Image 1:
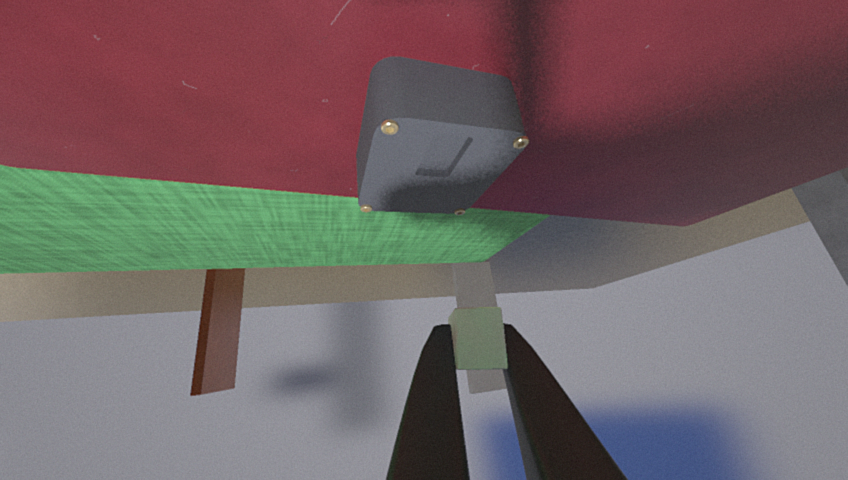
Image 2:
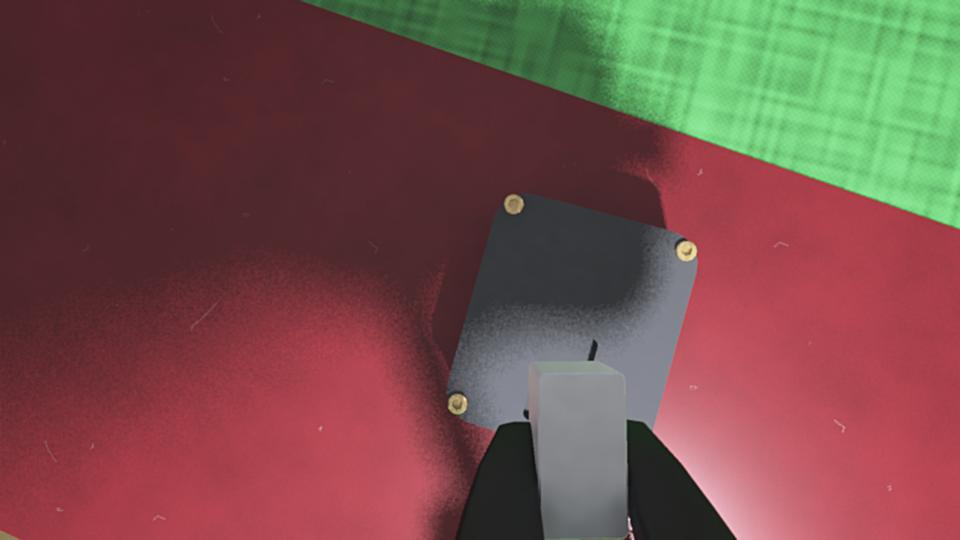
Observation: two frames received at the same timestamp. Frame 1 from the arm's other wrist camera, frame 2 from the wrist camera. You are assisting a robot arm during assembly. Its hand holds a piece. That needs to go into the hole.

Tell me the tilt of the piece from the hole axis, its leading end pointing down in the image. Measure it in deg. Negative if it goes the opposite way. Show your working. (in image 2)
Leading end at (567, 431)
20 mm back along its center line: (582, 455)
If it were straight, that would be at (573, 456)
The difference has a component of 1.2 px up in the image
At about 5.33 px/mm, that's 1.2 / 5.33 = 0.2 mm
Its back end leans asin(0.2 / 20) = 1° that way, so its leading end points down in the image
So: 1
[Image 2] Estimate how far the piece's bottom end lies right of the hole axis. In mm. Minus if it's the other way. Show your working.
Leading end at (567, 431), hole at (560, 379)
Gap along the axis ≈ 73.6 mm
Pushed straight in, it lands at (553, 381)
Its miss has a component of 6.9 px left
Scale that way ≈ 2.91 px/mm
Offset = 6.9 / 2.91 = 2.4 mm
So: -2.4
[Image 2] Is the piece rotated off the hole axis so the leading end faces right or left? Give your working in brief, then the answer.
Leading end at (567, 431)
20 mm back along its center line: (582, 455)
If it were straight, that would be at (573, 456)
The difference has a component of 8.9 px right
At about 5.32 px/mm, that's 8.9 / 5.32 = 1.7 mm
Its back end leans asin(1.7 / 20) = 5° that way, so its leading end points left
So: left
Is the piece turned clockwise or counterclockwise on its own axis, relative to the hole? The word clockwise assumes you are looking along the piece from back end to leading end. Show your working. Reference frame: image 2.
Across its leading end, its midline runs from (529, 432) to (604, 431)
Matched to the hole, that would run from (530, 421) to (603, 442)
So it's rolled about 16° counterclockwise
So: counterclockwise
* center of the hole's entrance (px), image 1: (442, 157)
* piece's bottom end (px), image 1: (471, 312)
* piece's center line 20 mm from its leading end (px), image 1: (475, 366)
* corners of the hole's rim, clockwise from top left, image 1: (435, 133), (474, 137), (448, 177), (414, 175)
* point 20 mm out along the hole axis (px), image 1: (447, 194)
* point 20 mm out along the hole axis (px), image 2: (563, 389)
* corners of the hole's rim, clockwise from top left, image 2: (547, 326), (599, 341), (573, 433), (521, 417)
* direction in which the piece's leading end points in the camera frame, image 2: [0.00, 0.05, 1.00]
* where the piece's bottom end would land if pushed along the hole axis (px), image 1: (447, 156)
